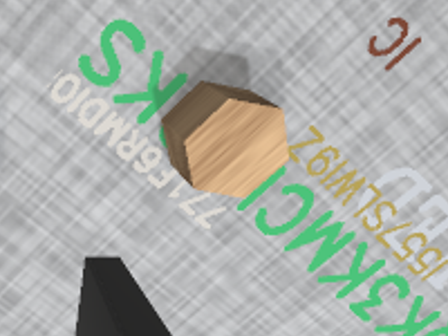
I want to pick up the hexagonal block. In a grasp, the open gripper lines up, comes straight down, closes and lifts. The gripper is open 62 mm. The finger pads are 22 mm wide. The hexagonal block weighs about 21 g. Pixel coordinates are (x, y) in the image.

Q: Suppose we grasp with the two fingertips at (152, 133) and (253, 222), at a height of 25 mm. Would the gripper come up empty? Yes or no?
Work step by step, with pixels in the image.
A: Way in: clear.
The fingers overlap it by 4 mm from their tips.
Width at the pads: 37 mm
Once gripped, the pads press on it head-on.
Weight: about 21 g
Center of mass: (222, 138), 12 mm horizontally from the middle of where it's gripped
The pads can hold that.
Answer: No
